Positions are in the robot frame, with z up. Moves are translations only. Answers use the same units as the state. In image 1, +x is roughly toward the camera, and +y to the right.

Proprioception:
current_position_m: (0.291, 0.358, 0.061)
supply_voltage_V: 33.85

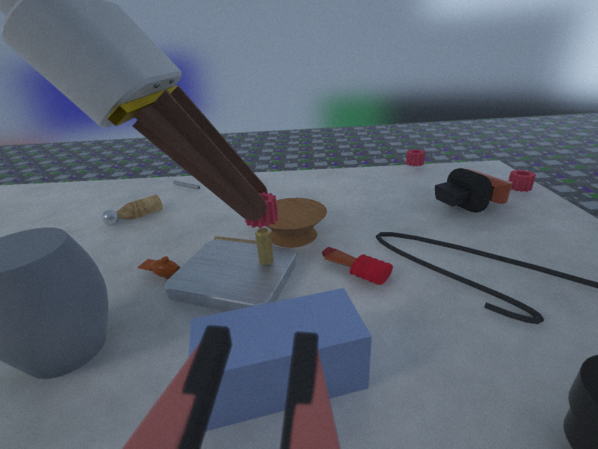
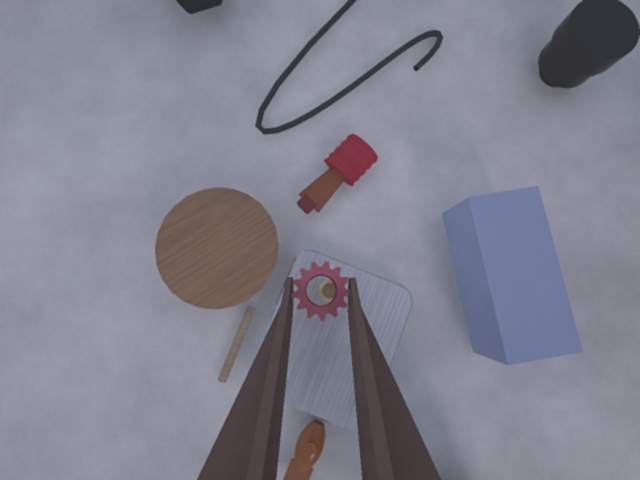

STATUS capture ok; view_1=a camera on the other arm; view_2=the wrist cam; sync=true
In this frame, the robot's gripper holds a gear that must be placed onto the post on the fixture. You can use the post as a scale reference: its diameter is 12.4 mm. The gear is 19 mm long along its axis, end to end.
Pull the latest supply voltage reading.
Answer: 33.85 V
